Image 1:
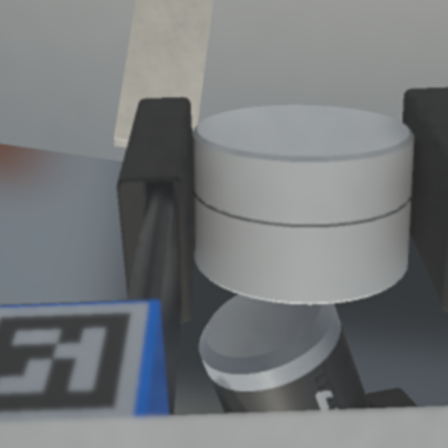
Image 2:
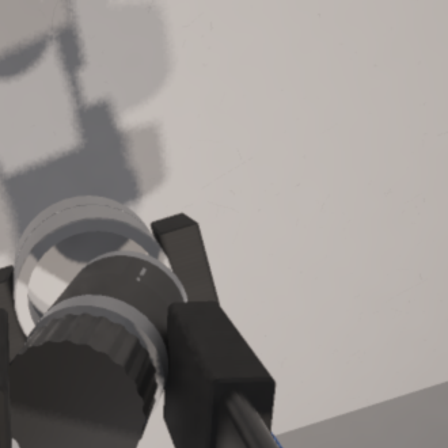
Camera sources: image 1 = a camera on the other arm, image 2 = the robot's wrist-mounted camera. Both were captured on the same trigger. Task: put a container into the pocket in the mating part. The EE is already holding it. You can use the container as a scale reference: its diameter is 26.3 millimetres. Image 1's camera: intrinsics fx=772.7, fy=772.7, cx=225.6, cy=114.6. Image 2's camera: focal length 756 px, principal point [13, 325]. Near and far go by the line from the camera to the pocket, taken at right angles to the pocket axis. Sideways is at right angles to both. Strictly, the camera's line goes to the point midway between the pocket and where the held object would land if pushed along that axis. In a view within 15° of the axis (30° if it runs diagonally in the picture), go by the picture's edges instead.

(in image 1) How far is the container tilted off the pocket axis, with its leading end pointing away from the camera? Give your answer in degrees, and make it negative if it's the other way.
-7
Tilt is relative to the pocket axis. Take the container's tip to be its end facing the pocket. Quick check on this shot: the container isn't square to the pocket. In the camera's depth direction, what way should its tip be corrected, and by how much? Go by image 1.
Away from the camera, 7°
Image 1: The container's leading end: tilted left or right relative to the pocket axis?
Left
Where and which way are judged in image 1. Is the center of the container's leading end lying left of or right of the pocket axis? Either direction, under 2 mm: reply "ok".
Left
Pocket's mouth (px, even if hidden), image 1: [299, 256]
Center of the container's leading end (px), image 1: [262, 316]
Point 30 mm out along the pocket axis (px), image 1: [297, 404]
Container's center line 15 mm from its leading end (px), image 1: [287, 381]
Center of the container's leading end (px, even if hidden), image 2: [129, 305]
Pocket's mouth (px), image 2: [94, 296]
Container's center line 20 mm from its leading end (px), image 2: [108, 340]
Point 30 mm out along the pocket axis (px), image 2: [110, 347]
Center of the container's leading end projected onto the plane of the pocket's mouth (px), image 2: [121, 287]
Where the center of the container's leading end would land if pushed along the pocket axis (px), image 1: [262, 256]
